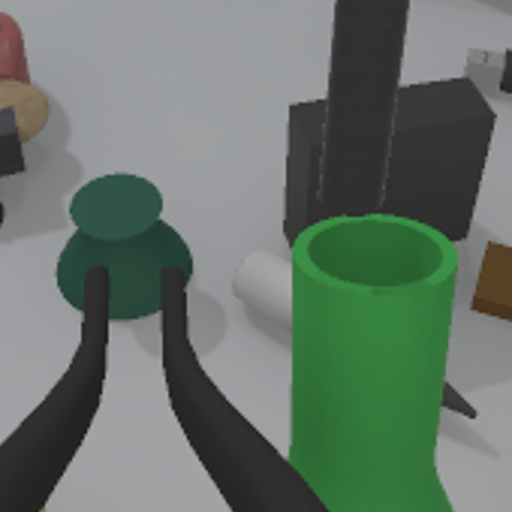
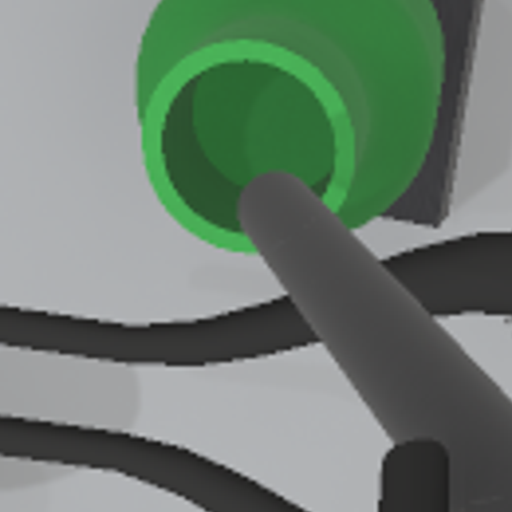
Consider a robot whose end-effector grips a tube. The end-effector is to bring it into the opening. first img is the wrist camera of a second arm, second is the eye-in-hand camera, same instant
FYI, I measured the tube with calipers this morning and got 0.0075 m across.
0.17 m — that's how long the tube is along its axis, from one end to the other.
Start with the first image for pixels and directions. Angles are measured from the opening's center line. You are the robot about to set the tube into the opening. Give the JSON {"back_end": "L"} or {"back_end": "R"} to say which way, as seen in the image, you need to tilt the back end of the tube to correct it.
{"back_end": "L"}
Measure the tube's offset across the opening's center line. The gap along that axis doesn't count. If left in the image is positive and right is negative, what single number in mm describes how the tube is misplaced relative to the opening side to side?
+3.3 mm
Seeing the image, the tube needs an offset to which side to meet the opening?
The right
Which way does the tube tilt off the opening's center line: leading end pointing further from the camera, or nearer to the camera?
further
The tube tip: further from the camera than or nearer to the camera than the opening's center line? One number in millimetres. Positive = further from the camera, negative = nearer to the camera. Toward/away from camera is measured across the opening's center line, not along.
-4.7
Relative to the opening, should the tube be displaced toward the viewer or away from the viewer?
Away from the viewer
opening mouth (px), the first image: [375, 251]
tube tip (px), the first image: [350, 197]
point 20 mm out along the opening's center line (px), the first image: [383, 99]
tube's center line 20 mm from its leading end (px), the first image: [368, 42]
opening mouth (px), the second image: [249, 148]
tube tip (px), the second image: [277, 211]
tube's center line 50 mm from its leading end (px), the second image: [347, 296]
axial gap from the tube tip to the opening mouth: 9.6 mm
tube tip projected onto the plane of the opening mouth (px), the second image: [284, 197]
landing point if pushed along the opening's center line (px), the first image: [347, 269]
